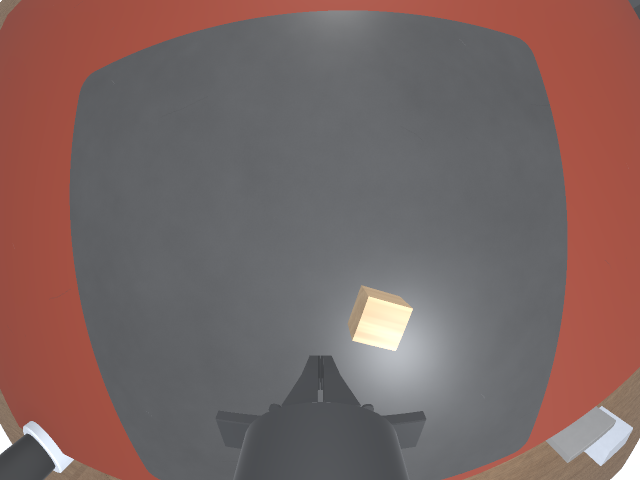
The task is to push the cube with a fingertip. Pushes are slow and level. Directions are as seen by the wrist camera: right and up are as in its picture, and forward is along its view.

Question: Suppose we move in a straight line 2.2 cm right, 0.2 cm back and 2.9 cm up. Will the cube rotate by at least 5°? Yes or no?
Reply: Yes

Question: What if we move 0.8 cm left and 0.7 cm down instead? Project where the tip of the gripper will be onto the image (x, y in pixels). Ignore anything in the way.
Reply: [306, 371]

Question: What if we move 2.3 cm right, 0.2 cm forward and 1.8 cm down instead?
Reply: [357, 384]

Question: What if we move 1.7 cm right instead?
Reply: [348, 360]
